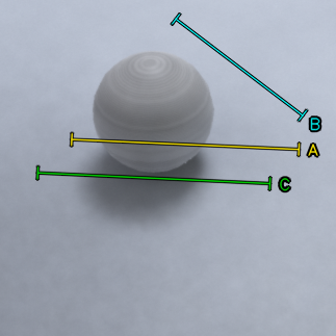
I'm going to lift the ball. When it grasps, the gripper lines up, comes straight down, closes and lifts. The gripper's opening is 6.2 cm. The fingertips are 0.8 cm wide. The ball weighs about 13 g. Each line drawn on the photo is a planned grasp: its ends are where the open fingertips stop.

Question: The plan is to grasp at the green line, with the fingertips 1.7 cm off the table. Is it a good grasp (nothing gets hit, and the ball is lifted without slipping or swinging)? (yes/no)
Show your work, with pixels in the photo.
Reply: Open fingertips: (37, 172) and (269, 183)
Way in: clear.
Between the pads: nothing. They close 0.6 cm to the side of it.
Answer: no
